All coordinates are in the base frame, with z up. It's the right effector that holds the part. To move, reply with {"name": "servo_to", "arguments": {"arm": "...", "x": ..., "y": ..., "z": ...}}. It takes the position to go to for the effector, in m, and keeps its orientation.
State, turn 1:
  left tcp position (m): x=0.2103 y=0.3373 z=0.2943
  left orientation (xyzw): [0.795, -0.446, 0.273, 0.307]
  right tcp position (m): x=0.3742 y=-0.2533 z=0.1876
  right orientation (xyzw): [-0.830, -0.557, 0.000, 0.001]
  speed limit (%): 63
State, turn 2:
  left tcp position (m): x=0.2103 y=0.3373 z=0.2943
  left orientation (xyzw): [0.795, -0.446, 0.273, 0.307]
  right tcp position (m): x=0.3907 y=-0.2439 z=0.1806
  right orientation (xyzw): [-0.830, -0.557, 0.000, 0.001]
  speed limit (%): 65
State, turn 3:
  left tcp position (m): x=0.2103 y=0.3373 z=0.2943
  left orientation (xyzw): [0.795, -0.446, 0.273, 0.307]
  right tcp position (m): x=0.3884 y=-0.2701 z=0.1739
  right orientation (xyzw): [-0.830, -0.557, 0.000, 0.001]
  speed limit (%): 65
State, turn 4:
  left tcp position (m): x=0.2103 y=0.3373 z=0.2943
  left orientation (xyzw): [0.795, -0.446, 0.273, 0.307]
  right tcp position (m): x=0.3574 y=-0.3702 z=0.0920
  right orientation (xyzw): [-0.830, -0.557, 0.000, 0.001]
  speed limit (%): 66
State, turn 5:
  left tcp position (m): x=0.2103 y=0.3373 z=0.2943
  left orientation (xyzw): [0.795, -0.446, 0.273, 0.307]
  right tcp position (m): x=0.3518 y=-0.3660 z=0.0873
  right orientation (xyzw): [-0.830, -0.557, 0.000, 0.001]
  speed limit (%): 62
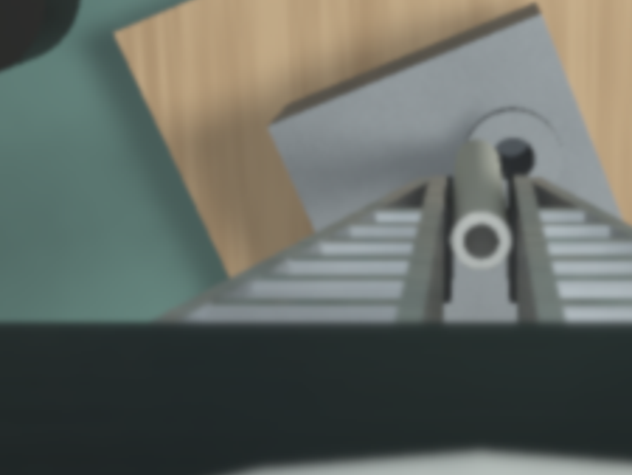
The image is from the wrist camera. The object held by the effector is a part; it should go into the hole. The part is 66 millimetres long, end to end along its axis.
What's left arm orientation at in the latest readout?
[0.795, -0.446, 0.273, 0.307]

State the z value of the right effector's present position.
0.0873 m
